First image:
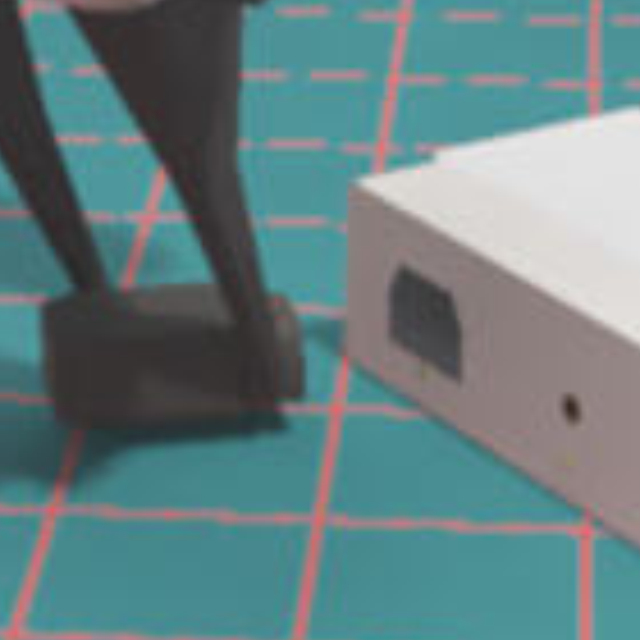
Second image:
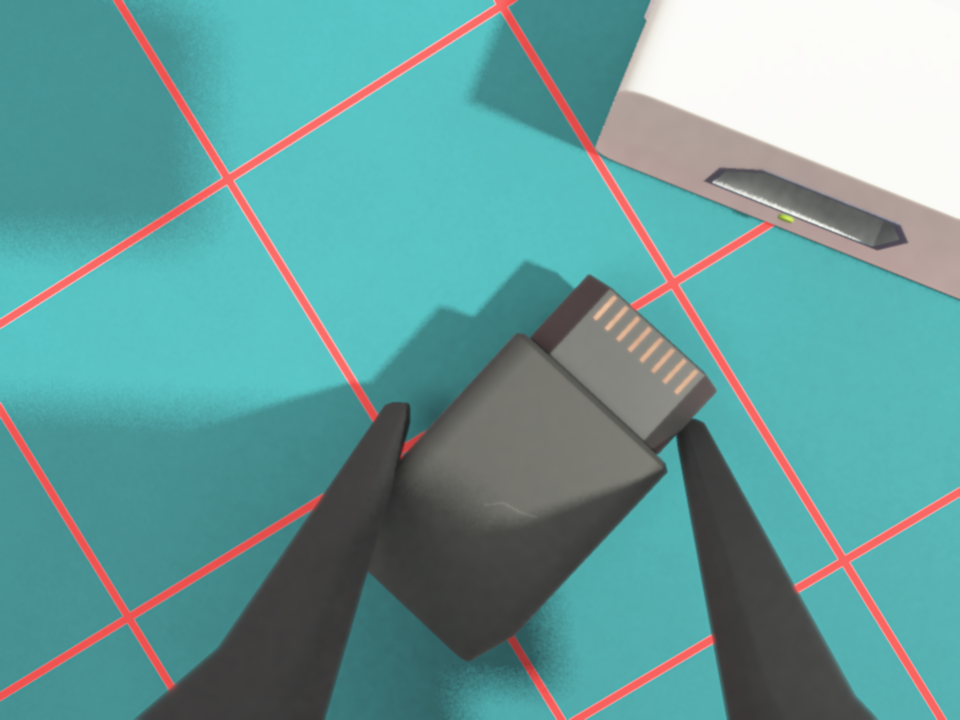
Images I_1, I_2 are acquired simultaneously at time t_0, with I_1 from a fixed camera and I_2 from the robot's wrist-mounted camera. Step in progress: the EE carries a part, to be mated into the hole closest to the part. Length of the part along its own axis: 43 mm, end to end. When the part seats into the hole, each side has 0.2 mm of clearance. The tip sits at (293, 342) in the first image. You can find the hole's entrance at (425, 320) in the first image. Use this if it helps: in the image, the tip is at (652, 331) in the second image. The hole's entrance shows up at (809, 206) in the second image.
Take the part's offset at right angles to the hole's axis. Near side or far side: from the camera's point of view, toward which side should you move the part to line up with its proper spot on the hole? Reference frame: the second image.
Near side
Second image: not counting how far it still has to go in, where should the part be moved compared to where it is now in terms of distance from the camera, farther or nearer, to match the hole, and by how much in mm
nearer, 1.8 mm
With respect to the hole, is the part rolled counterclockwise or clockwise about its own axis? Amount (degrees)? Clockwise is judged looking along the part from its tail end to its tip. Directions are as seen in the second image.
2° counterclockwise
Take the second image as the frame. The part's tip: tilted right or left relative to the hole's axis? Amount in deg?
20° right
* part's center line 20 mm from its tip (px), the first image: (181, 351)
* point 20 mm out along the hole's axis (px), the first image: (328, 343)
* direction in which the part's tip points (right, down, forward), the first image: [0.98, -0.09, 0.16]
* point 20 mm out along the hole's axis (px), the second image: (743, 364)
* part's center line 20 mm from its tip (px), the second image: (541, 451)
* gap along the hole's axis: 20.2 mm
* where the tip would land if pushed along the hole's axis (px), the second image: (715, 177)
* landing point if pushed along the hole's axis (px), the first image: (390, 319)
